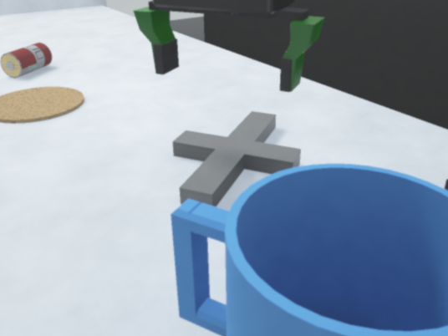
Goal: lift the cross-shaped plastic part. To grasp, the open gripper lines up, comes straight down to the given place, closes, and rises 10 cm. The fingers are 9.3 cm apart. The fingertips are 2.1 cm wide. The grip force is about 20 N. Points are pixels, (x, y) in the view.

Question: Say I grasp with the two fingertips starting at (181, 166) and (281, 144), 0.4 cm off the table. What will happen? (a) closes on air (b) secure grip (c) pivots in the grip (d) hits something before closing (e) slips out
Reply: b
